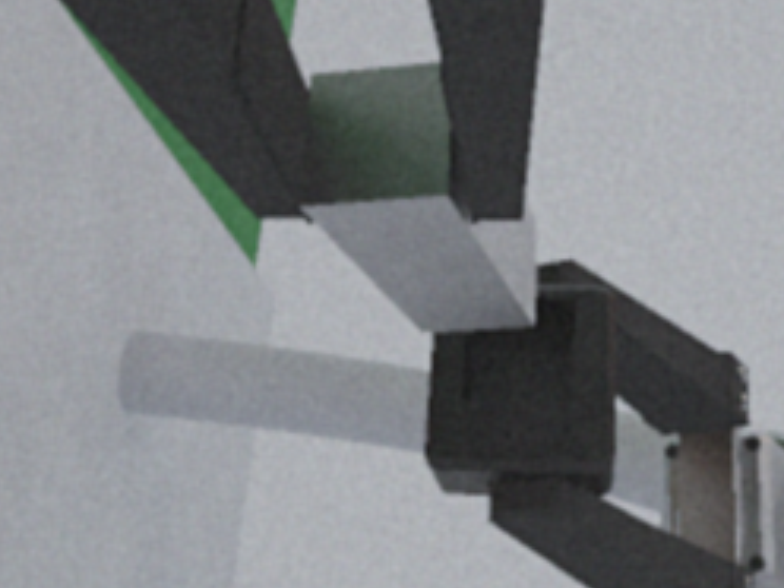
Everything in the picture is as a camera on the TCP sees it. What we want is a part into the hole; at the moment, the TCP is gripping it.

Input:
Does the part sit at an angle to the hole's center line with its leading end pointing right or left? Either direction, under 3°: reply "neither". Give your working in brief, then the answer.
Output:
Leading end at [479, 275]
50 mm back along its center line: [382, 140]
If it were straight, that would be at [444, 125]
The difference has a component of 64.5 px left
At about 7.36 px/mm, that's 64.5 / 7.36 = 8.8 mm
Its tail end leans asin(8.8 / 50) = 10° that way, so its leading end points right
Answer: right
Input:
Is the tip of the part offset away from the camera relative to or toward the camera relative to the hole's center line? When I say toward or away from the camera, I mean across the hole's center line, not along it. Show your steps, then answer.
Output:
Leading end at [479, 275], hole at [519, 347]
Gap along the axis ≈ 23.5 mm
Pushed straight in, it lands at [490, 324]
Its miss has a component of 28.7 px away from the camera
Scale that way ≈ 4.77 px/mm
Offset = 28.7 / 4.77 = 6.0 mm
Answer: away
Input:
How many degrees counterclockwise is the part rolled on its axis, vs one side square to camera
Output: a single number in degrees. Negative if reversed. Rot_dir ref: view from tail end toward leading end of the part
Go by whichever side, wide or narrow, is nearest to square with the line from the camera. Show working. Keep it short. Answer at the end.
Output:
Across its leading end, its midline runs from [423, 278] to [535, 271]
Square to the camera, that would run from [431, 308] to [525, 241]
So it's rolled about 34° clockwise
Answer: -34
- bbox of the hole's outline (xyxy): [461, 296, 575, 400]
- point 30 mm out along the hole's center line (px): [508, 285]
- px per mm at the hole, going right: 5.2
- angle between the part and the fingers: 10°
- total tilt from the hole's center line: 10°
